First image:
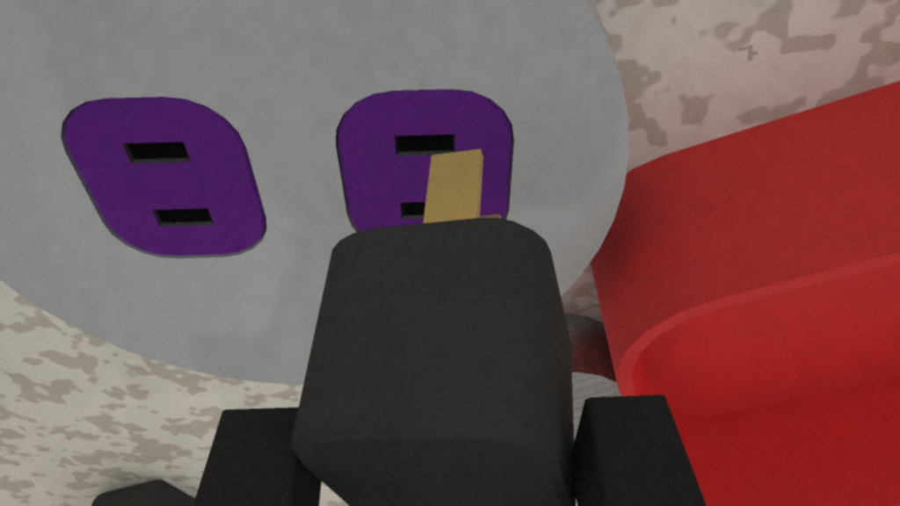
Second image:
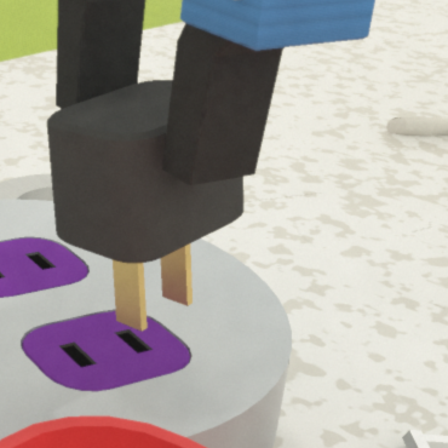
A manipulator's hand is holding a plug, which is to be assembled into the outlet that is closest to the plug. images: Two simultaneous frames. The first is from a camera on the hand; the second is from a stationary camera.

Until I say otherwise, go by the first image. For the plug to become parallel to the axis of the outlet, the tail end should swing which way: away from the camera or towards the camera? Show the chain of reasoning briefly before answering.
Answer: Tip at (468, 187)
30 mm back along its center line: (452, 397)
If it were straight, that would be at (483, 383)
The difference has a component of 15.9 px away from the camera
At about 5.05 px/mm, that's 15.9 / 5.05 = 3.1 mm
Its tail end leans asin(3.1 / 30) = 6° that way, so its tip points towards the camera
Answer: Towards
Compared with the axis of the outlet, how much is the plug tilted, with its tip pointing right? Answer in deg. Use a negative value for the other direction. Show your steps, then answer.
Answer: Tip at (468, 187)
30 mm back along its center line: (452, 397)
If it were straight, that would be at (483, 383)
The difference has a component of 30.5 px left
At about 9.51 px/mm, that's 30.5 / 9.51 = 3.2 mm
Its tail end leans asin(3.2 / 30) = 6° that way, so its tip points right
Answer: 6
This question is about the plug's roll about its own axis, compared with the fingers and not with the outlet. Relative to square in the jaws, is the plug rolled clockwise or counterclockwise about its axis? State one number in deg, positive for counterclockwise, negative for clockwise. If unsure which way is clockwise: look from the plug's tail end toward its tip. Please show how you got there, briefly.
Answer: Across its tip, its midline runs from (445, 190) to (492, 185)
Square in the fingers, that would run from (444, 186) to (492, 188)
So it's rolled about 14° counterclockwise
Answer: 14
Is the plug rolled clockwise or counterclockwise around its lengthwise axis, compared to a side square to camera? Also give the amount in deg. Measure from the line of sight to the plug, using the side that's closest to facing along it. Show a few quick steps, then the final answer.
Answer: Across its tip, its midline runs from (445, 190) to (492, 185)
Square to the camera, that would run from (444, 185) to (492, 189)
So it's rolled about 16° counterclockwise
Answer: 16° counterclockwise
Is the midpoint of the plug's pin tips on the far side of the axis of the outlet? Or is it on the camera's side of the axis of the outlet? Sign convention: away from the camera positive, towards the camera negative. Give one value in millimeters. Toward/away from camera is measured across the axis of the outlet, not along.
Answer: -6.3
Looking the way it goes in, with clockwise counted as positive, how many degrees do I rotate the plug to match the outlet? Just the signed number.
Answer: +13
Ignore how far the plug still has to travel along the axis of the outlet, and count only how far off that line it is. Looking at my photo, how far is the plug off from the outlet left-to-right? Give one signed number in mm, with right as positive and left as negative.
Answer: +5.8 mm
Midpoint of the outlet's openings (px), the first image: (426, 179)
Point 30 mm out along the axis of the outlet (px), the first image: (429, 347)
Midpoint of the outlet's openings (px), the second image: (105, 347)
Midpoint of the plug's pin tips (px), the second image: (154, 313)
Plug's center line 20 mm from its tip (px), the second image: (149, 214)
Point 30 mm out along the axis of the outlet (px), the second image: (119, 205)
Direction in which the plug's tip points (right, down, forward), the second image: [0.10, 0.93, 0.36]
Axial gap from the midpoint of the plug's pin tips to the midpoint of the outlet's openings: 9.1 mm
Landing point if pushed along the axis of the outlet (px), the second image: (150, 355)
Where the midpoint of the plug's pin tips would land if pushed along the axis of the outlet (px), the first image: (465, 143)
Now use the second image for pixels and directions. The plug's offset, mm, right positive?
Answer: 8.5 mm
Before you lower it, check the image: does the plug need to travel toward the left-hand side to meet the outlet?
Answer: Yes
